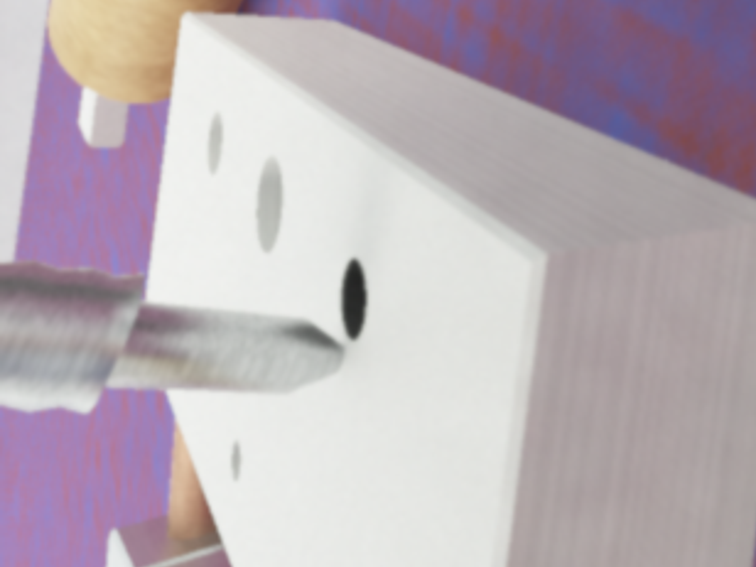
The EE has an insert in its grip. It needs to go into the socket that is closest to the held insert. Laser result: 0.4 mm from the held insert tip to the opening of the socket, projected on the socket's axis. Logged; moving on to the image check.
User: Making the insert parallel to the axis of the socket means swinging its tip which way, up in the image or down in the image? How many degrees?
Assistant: Up, 15 degrees
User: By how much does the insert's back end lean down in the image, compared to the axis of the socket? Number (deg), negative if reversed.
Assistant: -15
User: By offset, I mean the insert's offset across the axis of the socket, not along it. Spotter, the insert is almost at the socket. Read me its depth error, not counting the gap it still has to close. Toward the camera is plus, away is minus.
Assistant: -2 mm
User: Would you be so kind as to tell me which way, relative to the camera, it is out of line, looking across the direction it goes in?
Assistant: Away from the camera
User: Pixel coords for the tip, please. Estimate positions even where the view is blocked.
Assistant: [338, 359]
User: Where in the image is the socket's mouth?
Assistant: [353, 298]
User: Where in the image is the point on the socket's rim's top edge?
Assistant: [352, 261]
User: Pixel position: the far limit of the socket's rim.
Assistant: [341, 301]
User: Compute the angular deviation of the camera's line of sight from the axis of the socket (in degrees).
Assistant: 72 degrees
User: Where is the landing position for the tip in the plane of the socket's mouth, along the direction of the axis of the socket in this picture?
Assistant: [344, 358]
